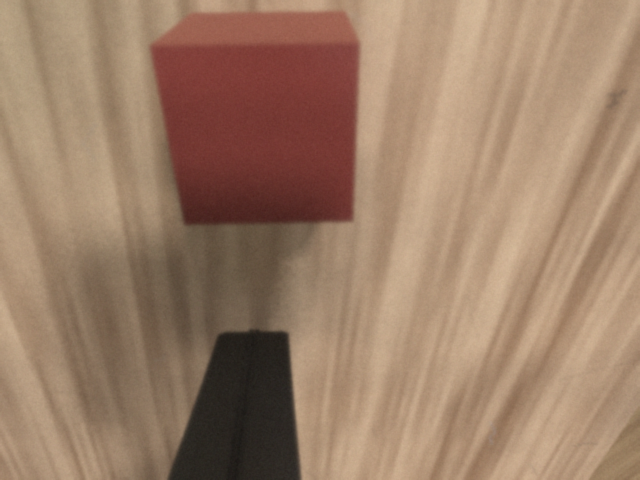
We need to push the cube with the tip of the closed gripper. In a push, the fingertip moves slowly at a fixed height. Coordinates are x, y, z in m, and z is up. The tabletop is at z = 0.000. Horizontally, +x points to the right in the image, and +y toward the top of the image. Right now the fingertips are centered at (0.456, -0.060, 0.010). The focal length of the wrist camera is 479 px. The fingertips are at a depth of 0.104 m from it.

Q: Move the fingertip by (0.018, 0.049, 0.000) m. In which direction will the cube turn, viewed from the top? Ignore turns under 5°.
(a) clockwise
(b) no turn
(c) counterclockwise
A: c

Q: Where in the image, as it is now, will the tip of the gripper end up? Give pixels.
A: (345, 122)

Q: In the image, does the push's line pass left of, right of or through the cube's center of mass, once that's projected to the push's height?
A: Right of it
